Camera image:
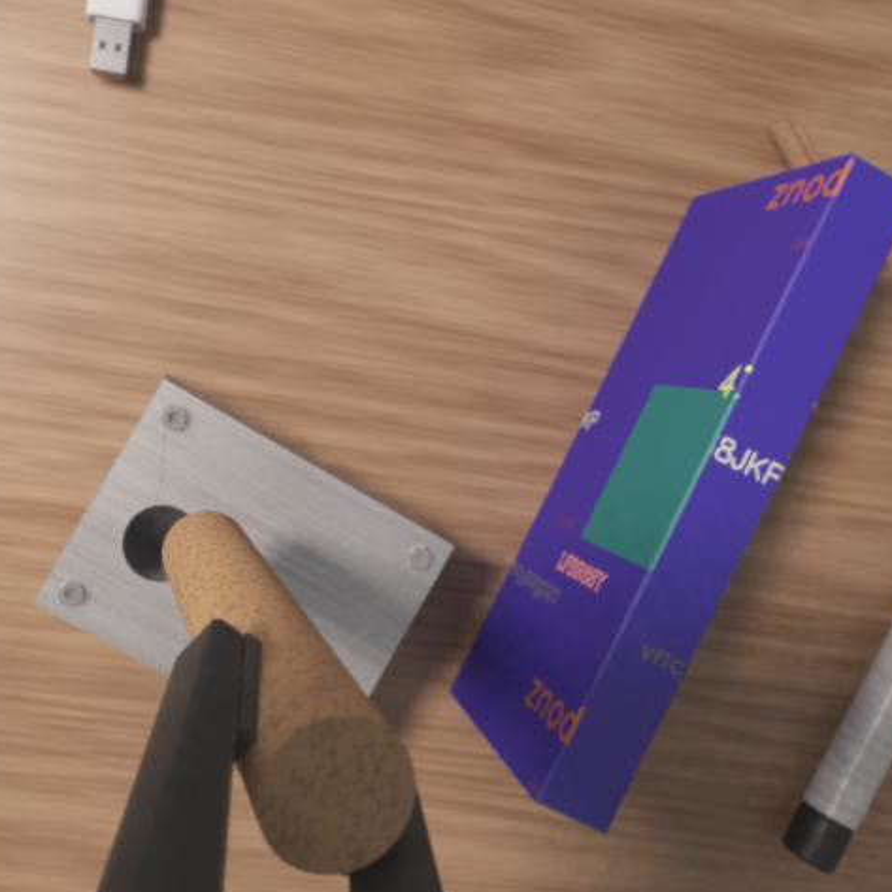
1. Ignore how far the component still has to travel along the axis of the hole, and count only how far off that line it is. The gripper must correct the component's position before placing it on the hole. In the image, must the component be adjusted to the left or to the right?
To the left

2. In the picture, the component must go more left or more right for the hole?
More left

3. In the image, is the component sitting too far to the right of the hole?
Yes

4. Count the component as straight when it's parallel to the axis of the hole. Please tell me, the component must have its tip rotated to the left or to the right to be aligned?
To the right.

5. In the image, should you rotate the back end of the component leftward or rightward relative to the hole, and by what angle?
Leftward, 6°

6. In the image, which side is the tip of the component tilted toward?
Left

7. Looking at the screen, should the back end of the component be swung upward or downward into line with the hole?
upward

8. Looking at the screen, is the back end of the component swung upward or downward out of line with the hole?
downward

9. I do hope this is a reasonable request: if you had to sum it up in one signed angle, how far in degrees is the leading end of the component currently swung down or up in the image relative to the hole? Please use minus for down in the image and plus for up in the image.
+3°

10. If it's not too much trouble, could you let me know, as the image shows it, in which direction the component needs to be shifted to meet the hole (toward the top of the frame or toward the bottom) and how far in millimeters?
Toward the bottom of the frame, 4.9 mm

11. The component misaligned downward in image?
No
